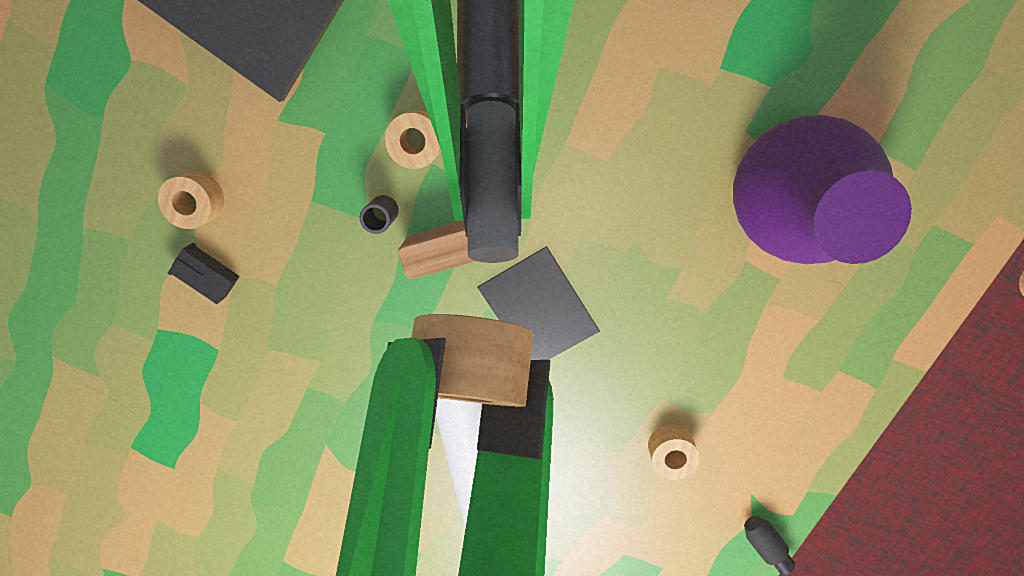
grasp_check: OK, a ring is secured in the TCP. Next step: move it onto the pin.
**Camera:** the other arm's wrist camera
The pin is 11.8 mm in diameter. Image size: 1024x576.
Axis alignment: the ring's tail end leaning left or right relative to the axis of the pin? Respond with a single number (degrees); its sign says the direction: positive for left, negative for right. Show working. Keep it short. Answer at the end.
Leading end at x=474, y=326
10 mm back along its center line: x=468, y=371
If it were straight, that would be at x=474, y=371
The difference has a component of 6.2 px left
At about 4.65 px/mm, that's 6.2 / 4.65 = 1.3 mm
Its tail end leans asin(1.3 / 10) = 7° that way, so its leading end points right
So: 7

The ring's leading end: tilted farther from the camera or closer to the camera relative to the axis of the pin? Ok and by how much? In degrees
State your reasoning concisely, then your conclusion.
If it were straight, the ring would be seen about 78° from end-on
It's seen about 81° from end-on
Its tail end leans 81 - 78 = 3° farther from the camera, so its leading end points closer to the camera
So: 3° closer

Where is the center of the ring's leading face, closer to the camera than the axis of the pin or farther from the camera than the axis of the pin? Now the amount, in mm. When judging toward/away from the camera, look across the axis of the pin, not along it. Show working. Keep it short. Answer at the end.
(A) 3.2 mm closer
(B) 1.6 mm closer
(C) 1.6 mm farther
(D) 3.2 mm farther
Leading end at x=474, y=326, pin at x=493, y=255
Gap along the axis ≈ 17.4 mm
Pushed straight on, it lands at x=473, y=250
Its miss has a component of 4.5 px closer to the camera
Scale that way ≈ 1.4 px/mm
Offset = 4.5 / 1.4 = 3.2 mm
So: A

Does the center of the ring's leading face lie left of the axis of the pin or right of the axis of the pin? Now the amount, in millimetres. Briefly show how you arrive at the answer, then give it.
Leading end at x=474, y=326, pin at x=493, y=255
Gap along the axis ≈ 17.4 mm
Pushed straight on, it lands at x=473, y=250
Its miss has a component of 19.4 px left
Scale that way ≈ 4.4 px/mm
Offset = 19.4 / 4.4 = 4.4 mm
So: 4.4 mm left
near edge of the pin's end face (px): x=493, y=246
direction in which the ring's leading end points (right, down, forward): [0.11, -0.97, 0.20]
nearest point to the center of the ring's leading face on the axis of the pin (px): x=494, y=328
